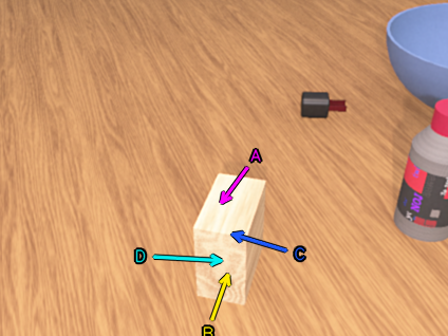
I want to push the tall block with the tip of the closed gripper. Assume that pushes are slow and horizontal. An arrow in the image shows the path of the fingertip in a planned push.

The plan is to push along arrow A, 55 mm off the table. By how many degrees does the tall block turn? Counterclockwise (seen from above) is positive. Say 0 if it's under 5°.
23
